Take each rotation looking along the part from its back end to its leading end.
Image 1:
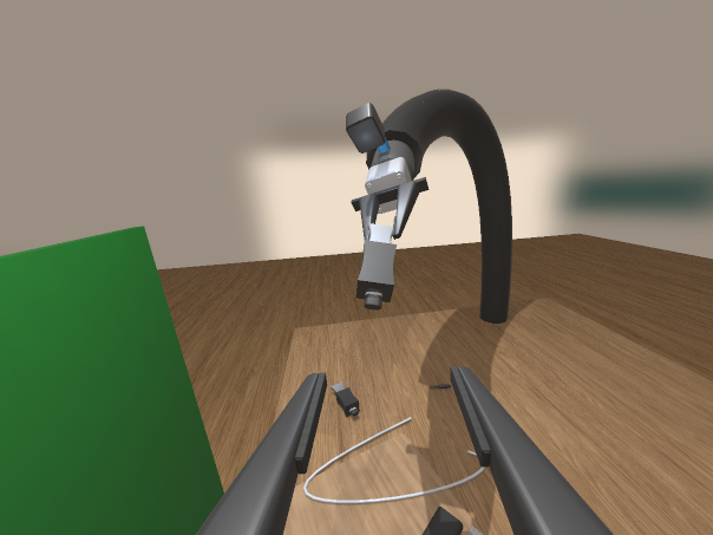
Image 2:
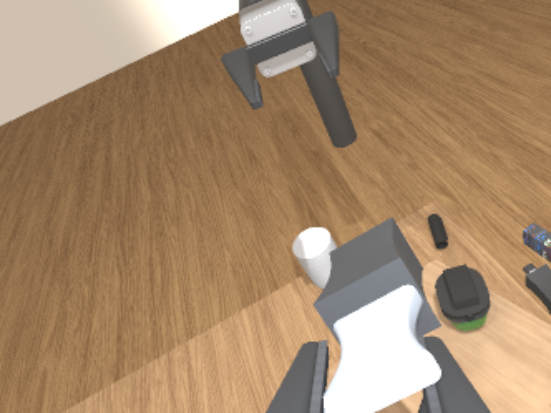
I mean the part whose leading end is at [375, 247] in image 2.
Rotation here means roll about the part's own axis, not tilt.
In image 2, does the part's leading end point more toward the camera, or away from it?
Away

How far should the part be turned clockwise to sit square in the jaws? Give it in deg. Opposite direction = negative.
28
